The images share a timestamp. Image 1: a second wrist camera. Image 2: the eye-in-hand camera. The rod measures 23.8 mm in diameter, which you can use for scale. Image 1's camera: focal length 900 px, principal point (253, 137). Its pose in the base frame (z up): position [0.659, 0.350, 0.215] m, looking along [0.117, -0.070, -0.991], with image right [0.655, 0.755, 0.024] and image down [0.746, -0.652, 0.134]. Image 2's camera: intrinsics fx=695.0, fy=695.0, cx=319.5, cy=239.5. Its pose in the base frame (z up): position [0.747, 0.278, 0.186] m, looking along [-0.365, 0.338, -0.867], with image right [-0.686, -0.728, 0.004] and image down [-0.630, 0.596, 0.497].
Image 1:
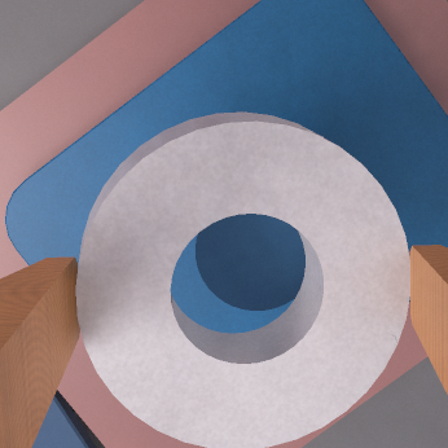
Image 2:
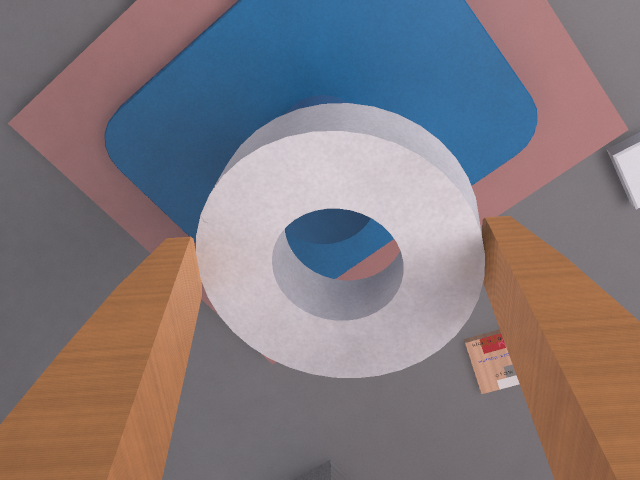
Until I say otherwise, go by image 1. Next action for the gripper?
Tilt the held ring's rear end 7° to the left, pivoting on its leading end. Shift the held ring 4.1 mm to the right and 1.0 mm toward the bottom of the picture. Then slide it straight on.
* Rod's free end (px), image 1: (257, 251)
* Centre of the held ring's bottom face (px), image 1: (236, 265)
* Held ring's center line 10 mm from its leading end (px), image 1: (244, 281)
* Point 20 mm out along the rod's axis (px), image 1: (260, 281)
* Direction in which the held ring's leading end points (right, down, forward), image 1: [-0.15, -0.13, 0.98]
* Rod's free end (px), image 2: (323, 197)
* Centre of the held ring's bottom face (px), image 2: (344, 229)
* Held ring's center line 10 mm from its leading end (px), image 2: (339, 254)
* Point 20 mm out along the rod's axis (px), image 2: (324, 243)
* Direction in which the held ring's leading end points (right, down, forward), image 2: [0.12, -0.50, 0.86]
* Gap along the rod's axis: 13.2 mm
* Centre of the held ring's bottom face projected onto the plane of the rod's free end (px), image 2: (342, 201)
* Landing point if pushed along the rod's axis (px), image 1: (236, 246)
